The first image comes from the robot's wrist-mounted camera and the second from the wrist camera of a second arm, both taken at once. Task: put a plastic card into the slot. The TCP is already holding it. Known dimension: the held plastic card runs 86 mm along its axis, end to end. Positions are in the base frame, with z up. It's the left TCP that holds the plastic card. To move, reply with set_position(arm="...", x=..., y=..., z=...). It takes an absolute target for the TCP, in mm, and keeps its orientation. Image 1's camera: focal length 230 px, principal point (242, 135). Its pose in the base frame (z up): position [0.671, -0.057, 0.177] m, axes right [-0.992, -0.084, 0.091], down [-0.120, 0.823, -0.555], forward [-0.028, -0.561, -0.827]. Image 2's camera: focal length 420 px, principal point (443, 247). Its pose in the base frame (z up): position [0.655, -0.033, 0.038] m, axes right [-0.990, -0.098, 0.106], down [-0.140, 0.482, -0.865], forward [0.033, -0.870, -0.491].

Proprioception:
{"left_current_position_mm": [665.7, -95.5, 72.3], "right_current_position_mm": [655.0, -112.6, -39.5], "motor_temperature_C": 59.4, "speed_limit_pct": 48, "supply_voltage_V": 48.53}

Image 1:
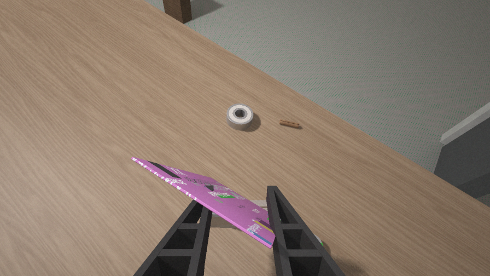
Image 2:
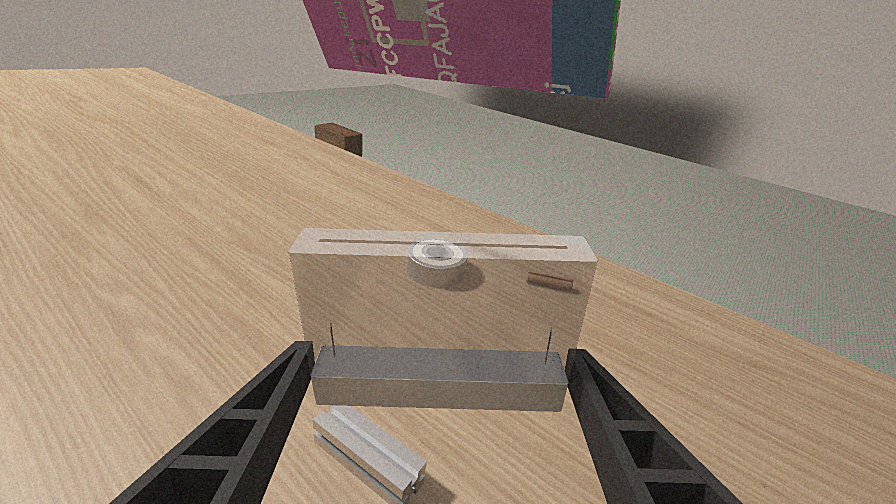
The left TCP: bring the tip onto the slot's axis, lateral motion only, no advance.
set_position(arm="left", x=665.6, y=-99.8, z=72.3)
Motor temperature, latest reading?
59.4 C
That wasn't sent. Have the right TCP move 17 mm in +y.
set_position(arm="right", x=655.0, y=-95.6, z=-39.5)
